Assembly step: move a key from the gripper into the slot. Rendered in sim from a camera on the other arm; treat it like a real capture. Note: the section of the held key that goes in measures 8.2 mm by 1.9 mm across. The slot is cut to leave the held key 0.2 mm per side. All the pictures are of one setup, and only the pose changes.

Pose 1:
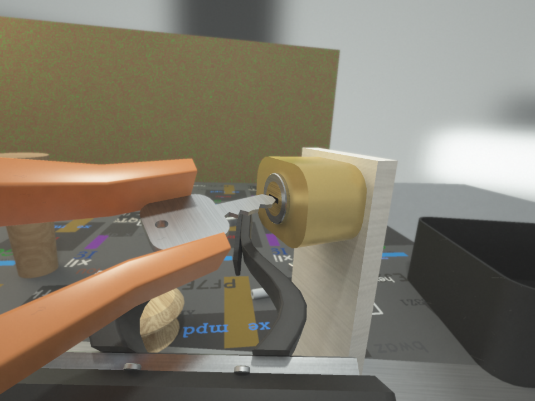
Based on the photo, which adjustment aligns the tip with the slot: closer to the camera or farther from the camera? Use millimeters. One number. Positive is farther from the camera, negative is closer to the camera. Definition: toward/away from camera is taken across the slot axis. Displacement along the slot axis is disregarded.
2

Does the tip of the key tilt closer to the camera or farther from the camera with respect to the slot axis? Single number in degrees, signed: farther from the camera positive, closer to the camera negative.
8

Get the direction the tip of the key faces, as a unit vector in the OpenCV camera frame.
[0.83, -0.20, 0.53]

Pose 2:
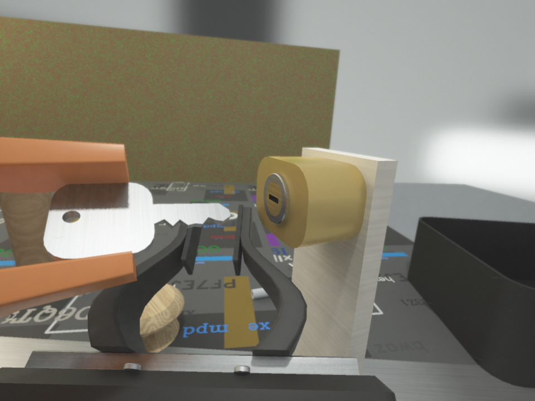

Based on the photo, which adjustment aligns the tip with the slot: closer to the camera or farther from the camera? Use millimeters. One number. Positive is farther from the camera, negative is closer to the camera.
13

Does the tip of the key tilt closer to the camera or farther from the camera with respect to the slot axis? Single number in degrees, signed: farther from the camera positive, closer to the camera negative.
1

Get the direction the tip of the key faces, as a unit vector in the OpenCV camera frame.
[0.90, -0.01, 0.43]

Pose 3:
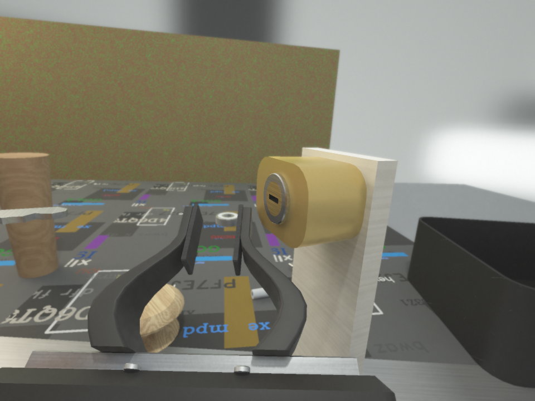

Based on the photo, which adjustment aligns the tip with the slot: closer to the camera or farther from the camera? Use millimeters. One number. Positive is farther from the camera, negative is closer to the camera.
0

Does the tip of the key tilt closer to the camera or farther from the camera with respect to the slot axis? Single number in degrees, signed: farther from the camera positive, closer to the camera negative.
0

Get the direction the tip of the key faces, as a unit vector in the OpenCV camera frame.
[0.91, -0.06, 0.42]

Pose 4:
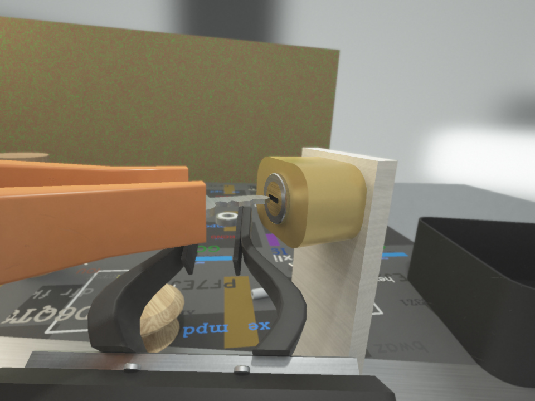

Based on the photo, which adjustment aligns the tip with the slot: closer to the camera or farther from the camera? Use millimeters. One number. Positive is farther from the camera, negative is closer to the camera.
0

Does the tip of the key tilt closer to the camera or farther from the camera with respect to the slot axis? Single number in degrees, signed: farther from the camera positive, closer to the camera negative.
0

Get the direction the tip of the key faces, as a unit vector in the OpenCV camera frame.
[0.91, -0.06, 0.42]

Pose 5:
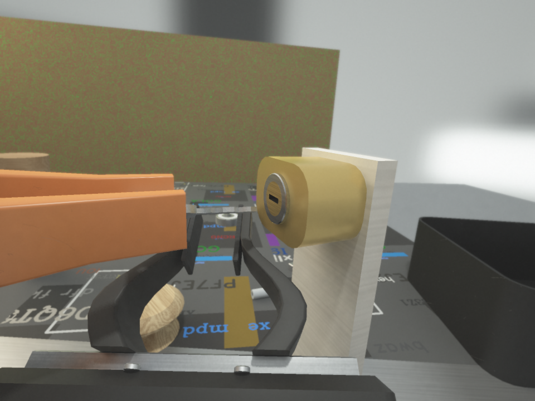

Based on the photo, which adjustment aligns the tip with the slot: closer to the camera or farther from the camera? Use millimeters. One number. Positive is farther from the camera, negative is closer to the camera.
-1

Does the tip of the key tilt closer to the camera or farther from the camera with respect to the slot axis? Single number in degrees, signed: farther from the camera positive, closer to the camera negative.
-7

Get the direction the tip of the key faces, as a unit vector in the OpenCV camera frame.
[0.95, -0.02, 0.30]

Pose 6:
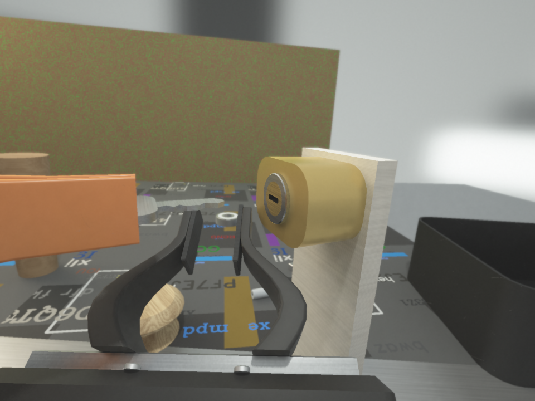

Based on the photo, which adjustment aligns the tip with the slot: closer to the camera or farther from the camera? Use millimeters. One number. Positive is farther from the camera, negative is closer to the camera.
0

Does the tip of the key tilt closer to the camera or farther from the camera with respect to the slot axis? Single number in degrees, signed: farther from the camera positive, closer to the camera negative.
0

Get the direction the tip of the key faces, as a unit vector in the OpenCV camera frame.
[0.91, -0.06, 0.42]

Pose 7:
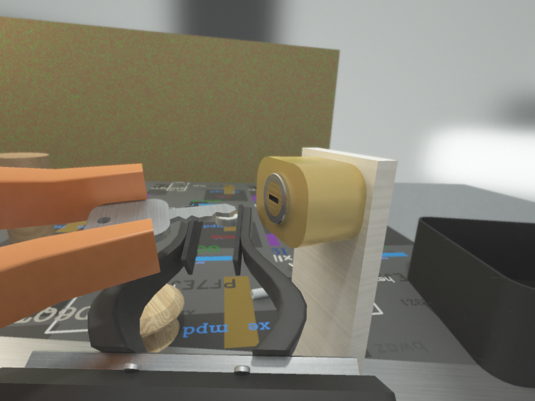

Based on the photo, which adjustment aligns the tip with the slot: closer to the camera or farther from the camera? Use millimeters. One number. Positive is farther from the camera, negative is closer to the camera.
1

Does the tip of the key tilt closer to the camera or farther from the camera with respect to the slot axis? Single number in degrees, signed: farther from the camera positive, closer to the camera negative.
-5

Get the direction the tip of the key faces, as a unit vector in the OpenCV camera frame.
[0.94, -0.09, 0.33]

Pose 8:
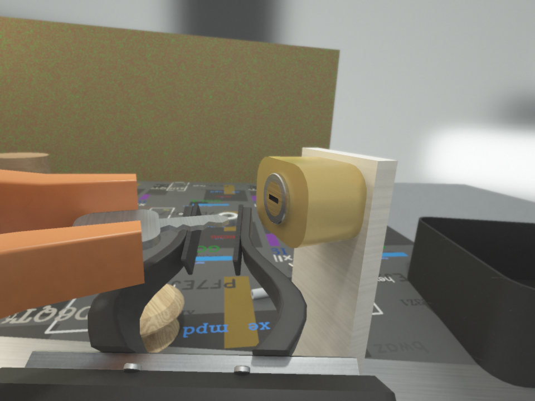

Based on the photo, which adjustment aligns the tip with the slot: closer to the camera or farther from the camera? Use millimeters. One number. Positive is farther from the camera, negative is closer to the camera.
3

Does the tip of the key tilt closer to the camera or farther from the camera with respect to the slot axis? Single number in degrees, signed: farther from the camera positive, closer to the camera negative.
-2

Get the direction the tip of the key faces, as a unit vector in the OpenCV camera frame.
[0.92, -0.05, 0.39]
